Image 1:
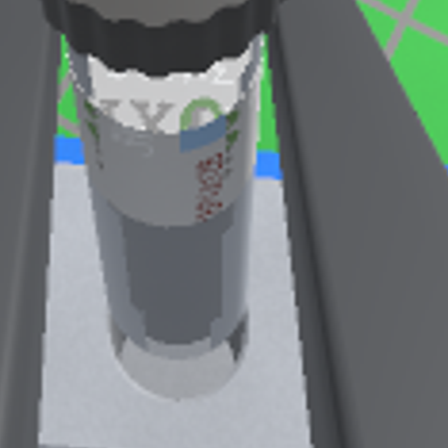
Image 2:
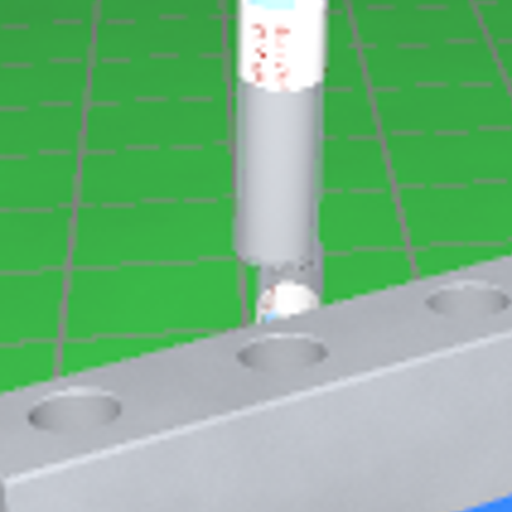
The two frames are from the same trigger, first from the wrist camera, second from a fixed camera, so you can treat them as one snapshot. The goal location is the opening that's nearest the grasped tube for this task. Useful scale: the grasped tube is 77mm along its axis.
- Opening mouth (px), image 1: (176, 322)
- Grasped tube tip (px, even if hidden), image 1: (176, 285)
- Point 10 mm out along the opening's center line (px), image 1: (176, 305)
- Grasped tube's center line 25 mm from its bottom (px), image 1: (172, 196)
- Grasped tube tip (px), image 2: (276, 254)
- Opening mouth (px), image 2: (282, 351)
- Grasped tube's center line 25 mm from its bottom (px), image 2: (279, 136)
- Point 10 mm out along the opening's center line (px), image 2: (279, 305)
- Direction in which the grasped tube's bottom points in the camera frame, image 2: [-0.09, 0.88, 0.47]
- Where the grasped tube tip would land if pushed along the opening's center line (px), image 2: (281, 351)
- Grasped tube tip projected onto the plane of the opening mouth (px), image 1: (176, 323)

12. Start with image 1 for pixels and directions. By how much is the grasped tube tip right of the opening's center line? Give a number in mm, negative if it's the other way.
0.0

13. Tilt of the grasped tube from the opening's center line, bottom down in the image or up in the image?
Down

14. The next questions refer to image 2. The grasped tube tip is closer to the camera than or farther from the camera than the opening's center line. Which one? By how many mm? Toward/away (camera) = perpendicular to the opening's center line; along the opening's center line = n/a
0.1 mm farther

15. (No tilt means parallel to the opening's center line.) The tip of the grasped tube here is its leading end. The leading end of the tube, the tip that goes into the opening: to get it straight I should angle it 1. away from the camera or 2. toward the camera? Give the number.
2

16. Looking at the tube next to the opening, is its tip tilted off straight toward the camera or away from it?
Its tip is tilted off away from the camera.
